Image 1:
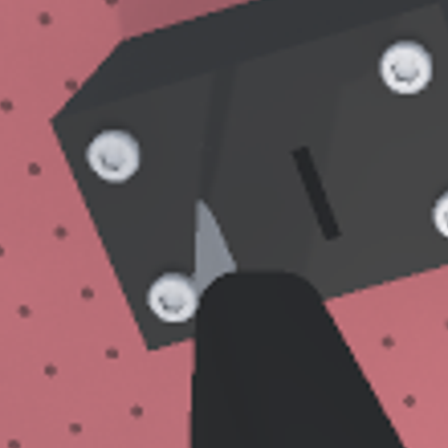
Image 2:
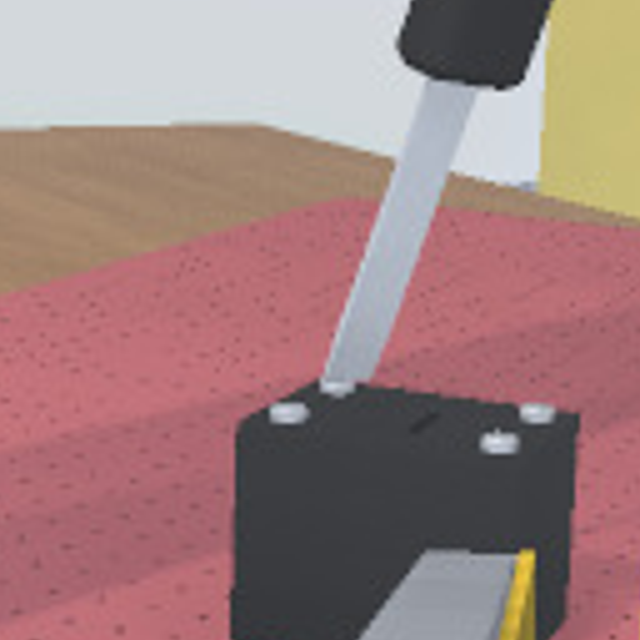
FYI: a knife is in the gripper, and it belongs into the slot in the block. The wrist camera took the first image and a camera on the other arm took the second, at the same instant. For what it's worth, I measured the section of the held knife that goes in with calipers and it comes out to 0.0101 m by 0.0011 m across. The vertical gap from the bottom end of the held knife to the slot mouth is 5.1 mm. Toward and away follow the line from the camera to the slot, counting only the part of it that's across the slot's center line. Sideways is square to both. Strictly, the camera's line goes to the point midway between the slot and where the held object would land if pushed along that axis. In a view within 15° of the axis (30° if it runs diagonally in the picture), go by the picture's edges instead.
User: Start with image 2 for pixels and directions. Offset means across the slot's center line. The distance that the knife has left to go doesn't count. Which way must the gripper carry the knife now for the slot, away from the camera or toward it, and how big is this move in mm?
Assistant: Toward the camera, 4.7 mm.
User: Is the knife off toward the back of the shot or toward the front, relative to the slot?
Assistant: Toward the back
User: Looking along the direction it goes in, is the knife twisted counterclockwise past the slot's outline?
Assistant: No.
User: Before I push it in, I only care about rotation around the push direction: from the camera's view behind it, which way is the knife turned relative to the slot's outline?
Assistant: Clockwise
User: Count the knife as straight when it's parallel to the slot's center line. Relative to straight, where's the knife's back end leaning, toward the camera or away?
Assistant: It's leaning toward the camera.
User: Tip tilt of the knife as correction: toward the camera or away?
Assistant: As correction, the tip should be tilted 6° toward the camera.
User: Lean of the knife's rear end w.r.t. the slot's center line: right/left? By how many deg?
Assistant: right, 16°
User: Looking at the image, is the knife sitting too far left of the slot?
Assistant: Yes
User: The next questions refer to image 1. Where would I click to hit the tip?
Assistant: (198, 244)
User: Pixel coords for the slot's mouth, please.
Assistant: (316, 193)
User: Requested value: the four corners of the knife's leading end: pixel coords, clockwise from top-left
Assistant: (198, 201), (203, 201), (198, 286), (193, 286)
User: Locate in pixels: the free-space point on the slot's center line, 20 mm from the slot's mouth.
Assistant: (288, 258)
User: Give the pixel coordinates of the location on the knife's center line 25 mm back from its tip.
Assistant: (222, 306)
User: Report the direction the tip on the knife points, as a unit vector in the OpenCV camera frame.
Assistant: [-0.28, -0.28, 0.92]
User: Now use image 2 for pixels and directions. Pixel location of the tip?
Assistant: (346, 380)
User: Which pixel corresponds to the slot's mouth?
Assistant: (424, 423)
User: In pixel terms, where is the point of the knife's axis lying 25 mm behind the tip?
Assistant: (400, 231)
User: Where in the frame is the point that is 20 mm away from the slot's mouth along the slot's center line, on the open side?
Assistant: (431, 294)
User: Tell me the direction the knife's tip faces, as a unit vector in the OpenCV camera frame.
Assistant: [-0.37, 0.91, 0.21]
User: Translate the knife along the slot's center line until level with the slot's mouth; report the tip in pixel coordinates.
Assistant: (345, 412)
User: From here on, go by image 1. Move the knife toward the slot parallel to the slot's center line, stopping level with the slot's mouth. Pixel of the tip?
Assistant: (207, 228)
